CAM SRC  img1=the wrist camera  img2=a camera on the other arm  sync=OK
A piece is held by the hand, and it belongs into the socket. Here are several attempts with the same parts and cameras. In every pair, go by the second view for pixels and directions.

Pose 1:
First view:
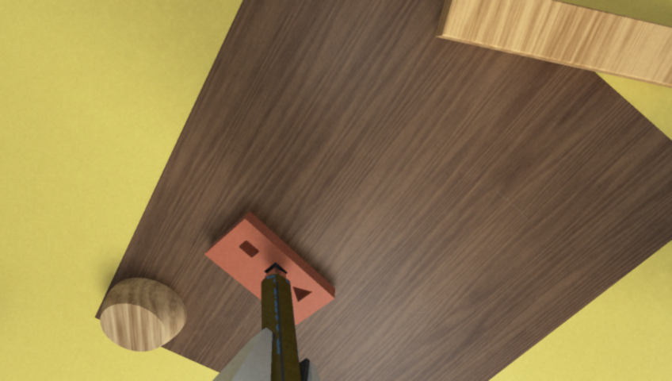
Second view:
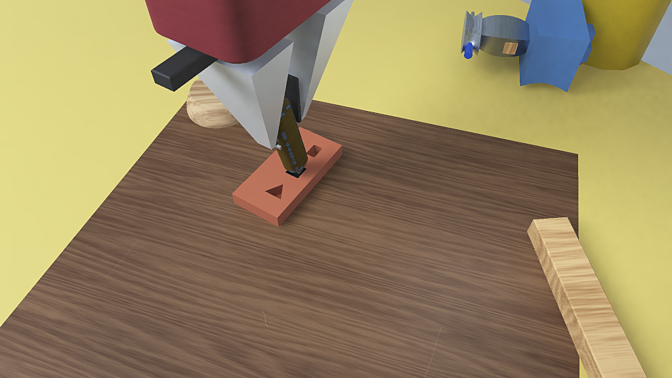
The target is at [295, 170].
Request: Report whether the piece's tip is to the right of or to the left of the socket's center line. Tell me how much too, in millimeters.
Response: Right, 1.4 mm

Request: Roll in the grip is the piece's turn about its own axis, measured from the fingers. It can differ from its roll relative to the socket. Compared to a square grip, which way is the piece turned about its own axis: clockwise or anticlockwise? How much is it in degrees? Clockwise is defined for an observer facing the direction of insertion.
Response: 0°

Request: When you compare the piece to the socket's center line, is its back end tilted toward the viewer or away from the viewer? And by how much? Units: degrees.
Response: Toward, 14°

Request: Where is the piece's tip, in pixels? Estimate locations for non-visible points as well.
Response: [297, 167]

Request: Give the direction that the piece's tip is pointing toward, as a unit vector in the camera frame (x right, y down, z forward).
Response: [0.10, 0.43, 0.90]

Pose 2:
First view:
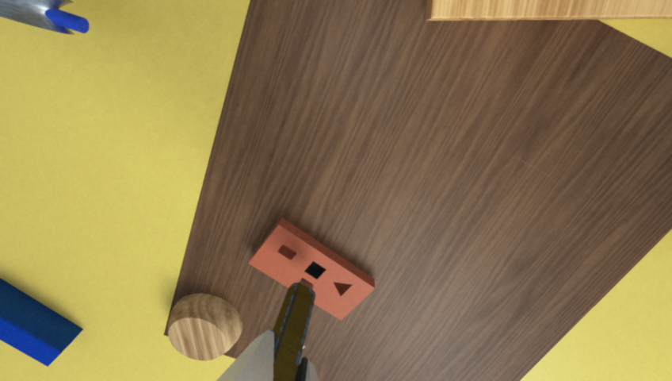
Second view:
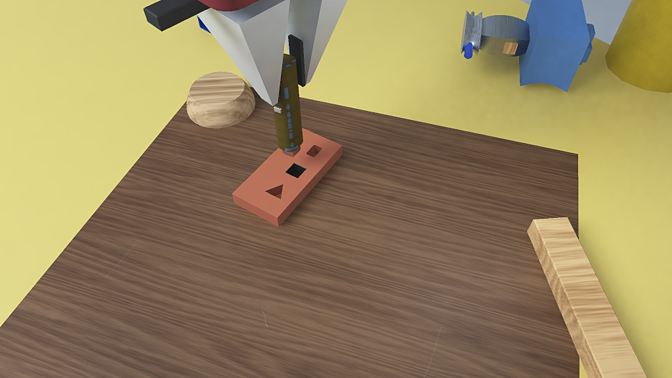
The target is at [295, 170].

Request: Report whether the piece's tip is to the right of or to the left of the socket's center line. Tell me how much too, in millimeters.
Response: Left, 1.3 mm

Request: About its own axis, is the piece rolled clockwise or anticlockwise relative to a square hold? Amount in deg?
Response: Anticlockwise, 13°

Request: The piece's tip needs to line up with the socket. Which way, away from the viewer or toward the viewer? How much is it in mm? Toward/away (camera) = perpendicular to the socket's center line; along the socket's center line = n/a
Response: Toward, 4.8 mm

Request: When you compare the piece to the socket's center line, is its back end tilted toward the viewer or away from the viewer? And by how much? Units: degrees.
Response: Away, 3°

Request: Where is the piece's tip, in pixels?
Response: [291, 152]

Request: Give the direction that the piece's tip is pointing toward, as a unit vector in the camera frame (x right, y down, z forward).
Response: [0.02, 0.69, 0.72]

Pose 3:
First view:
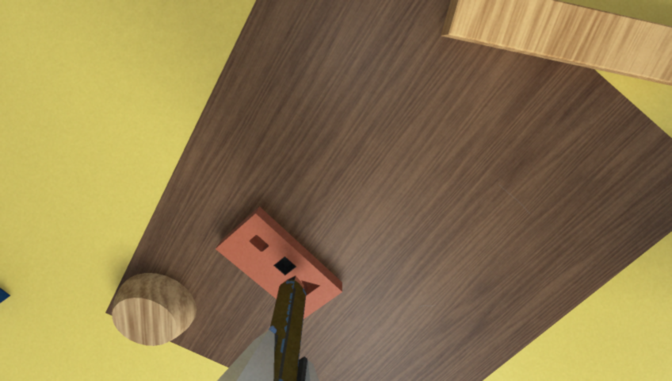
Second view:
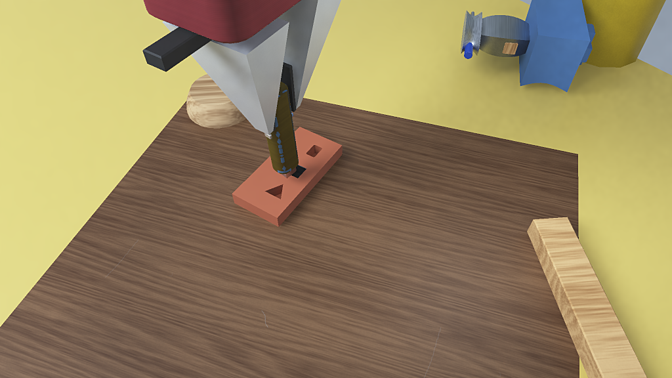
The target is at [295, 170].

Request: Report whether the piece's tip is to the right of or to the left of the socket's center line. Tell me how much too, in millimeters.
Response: Left, 5.1 mm

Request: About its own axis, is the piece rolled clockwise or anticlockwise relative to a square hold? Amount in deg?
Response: Clockwise, 10°

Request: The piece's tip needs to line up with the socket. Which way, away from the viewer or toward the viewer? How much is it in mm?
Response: Away, 6.2 mm

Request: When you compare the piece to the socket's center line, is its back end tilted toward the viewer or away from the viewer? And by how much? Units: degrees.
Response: Toward, 1°

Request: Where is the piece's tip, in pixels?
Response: [287, 172]

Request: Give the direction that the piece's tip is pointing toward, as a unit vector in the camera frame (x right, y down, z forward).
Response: [0.04, 0.63, 0.78]
